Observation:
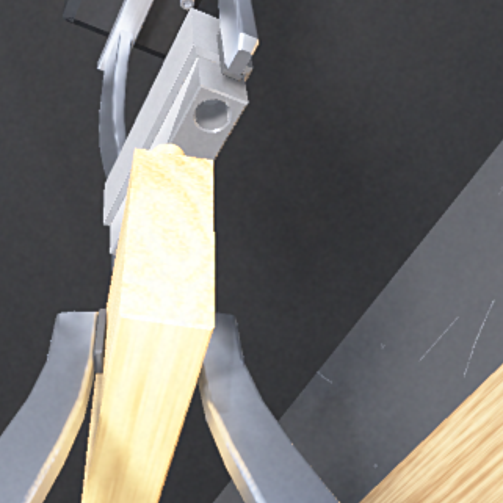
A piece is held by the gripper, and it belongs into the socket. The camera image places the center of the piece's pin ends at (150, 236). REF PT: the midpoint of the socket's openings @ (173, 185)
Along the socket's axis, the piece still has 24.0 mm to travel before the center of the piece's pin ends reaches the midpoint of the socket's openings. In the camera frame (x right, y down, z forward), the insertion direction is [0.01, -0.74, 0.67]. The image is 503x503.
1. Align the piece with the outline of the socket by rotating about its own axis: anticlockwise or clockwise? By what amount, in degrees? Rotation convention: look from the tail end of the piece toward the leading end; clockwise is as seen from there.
clockwise, 14.4°

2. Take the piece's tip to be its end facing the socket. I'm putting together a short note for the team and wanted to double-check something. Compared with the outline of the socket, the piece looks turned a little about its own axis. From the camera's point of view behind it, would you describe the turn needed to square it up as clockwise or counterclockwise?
Clockwise

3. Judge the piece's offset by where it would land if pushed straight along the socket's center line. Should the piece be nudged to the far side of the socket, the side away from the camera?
Yes

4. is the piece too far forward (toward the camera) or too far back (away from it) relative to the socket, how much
too far forward, 6.1 mm

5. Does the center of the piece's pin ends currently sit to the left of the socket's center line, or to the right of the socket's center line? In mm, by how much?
left, 5.1 mm

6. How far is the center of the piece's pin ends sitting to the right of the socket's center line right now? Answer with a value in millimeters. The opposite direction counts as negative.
-5.1

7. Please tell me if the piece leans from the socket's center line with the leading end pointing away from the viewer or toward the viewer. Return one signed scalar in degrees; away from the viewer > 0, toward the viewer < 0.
-0.4

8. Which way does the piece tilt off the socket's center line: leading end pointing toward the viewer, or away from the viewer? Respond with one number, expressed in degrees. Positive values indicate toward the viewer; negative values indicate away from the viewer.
0.4

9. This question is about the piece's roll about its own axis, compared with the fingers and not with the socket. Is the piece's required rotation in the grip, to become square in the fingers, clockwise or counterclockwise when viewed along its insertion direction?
Counterclockwise

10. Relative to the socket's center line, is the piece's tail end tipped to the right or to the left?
left

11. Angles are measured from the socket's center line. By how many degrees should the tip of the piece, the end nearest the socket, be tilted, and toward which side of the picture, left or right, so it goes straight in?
3.0° to the left

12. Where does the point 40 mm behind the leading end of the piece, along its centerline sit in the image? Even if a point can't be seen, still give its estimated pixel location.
(140, 396)

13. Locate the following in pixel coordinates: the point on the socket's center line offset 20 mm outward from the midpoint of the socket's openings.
(176, 245)

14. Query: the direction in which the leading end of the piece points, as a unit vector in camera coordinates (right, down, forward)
[0.06, -0.74, 0.67]

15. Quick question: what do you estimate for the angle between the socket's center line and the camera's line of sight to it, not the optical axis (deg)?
37.1°

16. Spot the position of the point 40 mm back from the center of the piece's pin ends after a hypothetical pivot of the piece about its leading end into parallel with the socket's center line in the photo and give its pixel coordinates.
(152, 395)

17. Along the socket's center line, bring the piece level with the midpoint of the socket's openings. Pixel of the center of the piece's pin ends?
(149, 163)

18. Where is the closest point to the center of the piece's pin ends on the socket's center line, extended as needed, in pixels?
(176, 258)
